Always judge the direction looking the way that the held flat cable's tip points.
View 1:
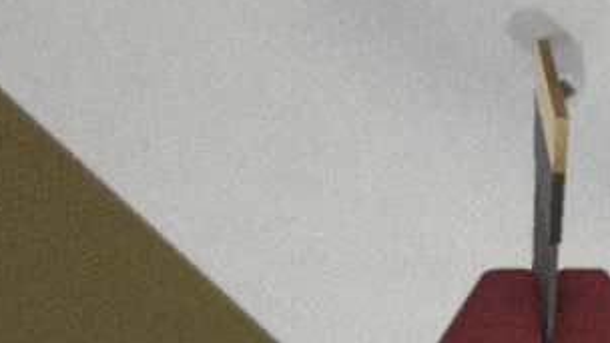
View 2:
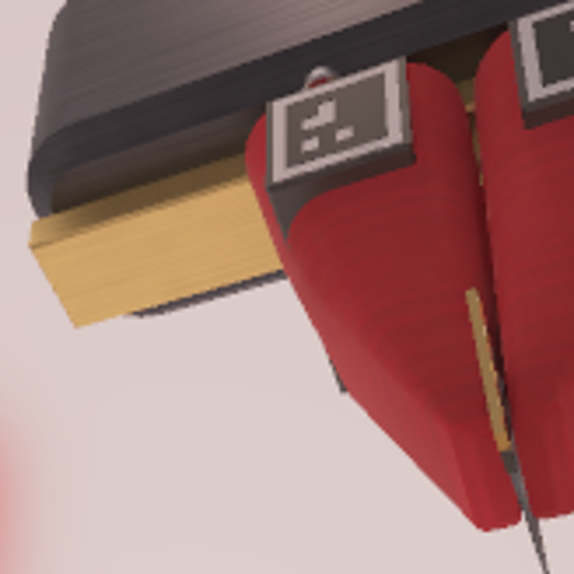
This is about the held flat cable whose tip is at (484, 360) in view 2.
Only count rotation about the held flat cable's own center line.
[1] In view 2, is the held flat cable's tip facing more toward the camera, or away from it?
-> Toward
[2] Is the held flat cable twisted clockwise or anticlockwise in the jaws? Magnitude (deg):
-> 3° clockwise
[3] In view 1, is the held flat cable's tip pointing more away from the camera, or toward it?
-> Toward
